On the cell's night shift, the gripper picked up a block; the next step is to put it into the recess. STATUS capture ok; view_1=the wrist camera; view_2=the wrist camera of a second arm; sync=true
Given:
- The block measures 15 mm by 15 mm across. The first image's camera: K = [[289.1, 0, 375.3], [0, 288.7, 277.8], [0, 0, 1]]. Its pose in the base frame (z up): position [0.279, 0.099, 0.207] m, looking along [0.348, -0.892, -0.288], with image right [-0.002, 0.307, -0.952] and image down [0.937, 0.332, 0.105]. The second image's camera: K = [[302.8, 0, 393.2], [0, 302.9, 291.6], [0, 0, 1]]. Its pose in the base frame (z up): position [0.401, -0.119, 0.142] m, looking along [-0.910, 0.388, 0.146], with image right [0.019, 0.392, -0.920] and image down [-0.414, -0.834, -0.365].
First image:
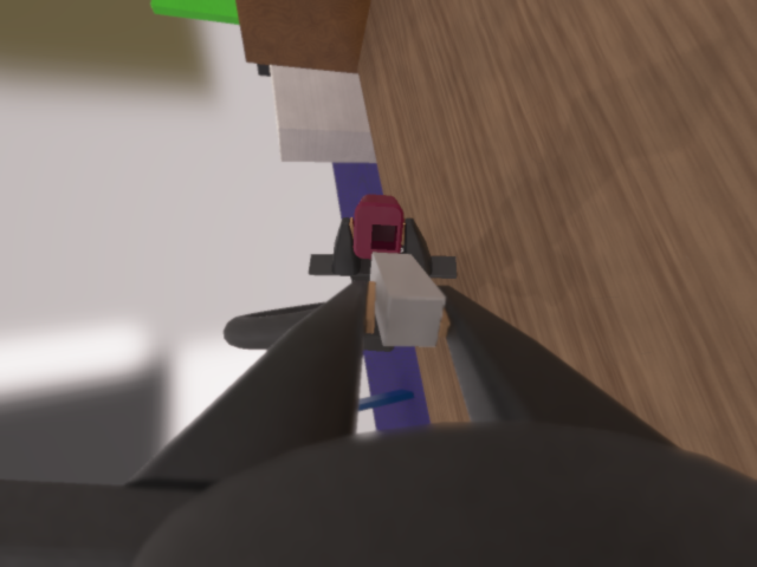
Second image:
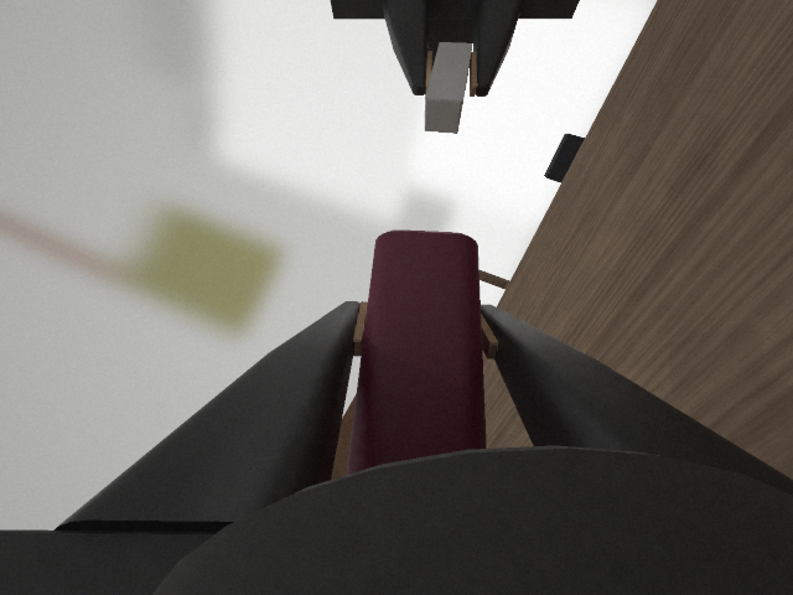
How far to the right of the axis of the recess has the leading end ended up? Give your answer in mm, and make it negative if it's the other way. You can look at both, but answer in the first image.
1.1
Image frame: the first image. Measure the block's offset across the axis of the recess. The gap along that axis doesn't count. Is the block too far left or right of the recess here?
right
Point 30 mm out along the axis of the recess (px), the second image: (438, 184)
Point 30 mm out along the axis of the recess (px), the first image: (384, 250)
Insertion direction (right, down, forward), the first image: [0.01, -0.35, 0.94]
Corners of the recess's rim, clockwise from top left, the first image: (372, 224), (397, 225), (395, 250), (370, 249)
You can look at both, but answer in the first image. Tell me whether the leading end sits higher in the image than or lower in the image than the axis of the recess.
Higher
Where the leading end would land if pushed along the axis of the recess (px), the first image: (385, 234)
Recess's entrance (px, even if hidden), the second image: (436, 255)
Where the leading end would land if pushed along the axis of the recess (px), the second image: (438, 258)
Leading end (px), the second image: (441, 117)
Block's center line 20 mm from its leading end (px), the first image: (399, 291)
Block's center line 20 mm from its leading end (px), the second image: (448, 87)
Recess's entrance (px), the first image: (384, 237)
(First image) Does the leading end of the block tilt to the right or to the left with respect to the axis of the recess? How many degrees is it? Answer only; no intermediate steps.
7.3 degrees left
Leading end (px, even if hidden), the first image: (389, 271)
